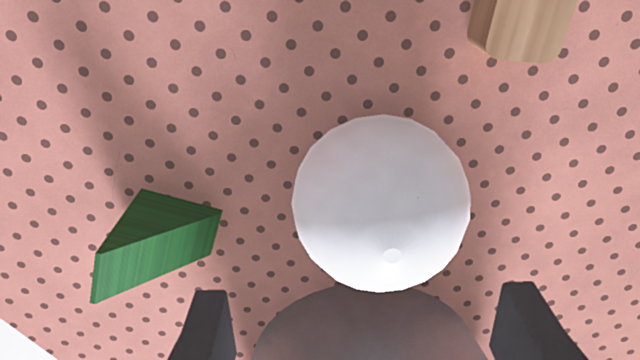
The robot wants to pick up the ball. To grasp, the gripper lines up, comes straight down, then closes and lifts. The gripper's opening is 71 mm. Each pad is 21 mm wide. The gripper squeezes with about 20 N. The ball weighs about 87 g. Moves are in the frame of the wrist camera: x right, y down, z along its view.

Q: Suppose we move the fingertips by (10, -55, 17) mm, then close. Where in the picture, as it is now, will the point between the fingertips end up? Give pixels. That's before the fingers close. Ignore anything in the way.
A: (391, 124)

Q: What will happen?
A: It slips out as the fingers close.
